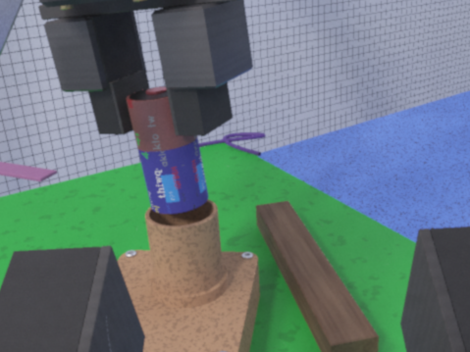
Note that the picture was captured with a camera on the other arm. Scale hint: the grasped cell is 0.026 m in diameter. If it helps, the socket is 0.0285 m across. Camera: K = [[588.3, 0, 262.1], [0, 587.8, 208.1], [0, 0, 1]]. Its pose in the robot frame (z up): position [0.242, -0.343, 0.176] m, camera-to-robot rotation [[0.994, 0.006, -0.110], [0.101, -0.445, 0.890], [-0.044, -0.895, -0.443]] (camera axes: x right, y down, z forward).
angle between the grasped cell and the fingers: 0.0 deg
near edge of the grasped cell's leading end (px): (181, 213)
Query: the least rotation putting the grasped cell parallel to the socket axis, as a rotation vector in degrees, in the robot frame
[2, 5, 0]
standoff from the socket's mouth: 2.1 mm
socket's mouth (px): (181, 210)
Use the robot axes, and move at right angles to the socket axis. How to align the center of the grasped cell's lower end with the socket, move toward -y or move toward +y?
-y
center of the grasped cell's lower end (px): (180, 201)
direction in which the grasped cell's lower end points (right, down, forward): [0.13, 0.90, 0.41]
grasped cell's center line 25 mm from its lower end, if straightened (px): (173, 149)
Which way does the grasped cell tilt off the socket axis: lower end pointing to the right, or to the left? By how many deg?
4.7 deg right
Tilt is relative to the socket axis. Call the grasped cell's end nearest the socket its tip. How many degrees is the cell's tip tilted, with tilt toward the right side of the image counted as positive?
4.7°
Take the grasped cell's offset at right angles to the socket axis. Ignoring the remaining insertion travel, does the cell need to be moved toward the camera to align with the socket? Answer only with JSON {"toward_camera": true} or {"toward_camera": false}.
{"toward_camera": true}
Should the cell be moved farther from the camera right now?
No
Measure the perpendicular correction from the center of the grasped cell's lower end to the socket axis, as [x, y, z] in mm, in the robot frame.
[1.5, -4.6, 0.0]
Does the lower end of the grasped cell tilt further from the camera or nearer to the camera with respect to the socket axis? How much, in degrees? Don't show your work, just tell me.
3.0 deg nearer
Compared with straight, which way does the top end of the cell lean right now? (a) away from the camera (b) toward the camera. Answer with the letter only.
a
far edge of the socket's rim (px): (179, 197)
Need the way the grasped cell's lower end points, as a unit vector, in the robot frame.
[0.09, -0.03, -1.00]
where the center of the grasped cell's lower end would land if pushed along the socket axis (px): (180, 206)
